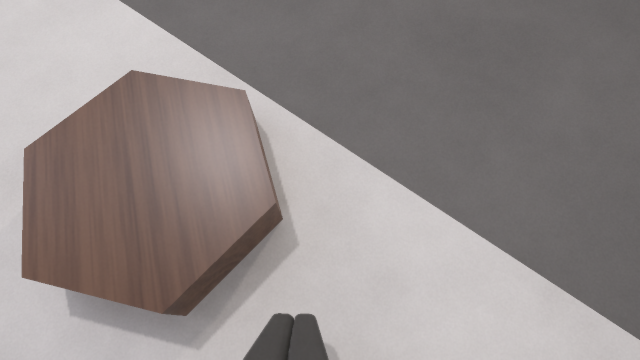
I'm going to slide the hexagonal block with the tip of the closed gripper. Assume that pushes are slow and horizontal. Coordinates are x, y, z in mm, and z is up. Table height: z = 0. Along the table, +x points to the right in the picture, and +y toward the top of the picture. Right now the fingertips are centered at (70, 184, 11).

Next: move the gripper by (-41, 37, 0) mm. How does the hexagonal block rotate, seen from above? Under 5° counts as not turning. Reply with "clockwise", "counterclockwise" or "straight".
straight

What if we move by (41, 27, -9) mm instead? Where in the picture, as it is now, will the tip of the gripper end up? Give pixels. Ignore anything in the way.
(421, 240)

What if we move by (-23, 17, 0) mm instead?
(220, 267)
